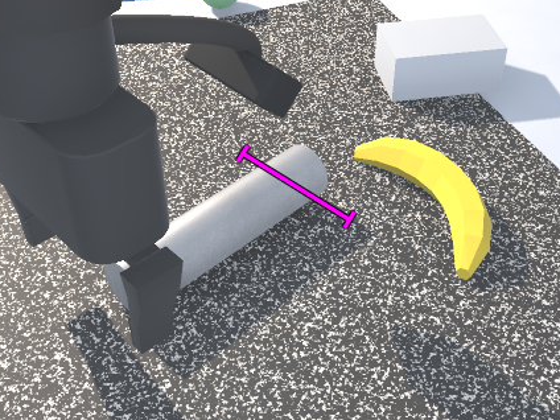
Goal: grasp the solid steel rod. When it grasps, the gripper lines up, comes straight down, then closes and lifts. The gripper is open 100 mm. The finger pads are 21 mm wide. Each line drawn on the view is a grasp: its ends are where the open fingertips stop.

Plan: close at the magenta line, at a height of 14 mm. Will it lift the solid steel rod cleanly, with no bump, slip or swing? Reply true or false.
false
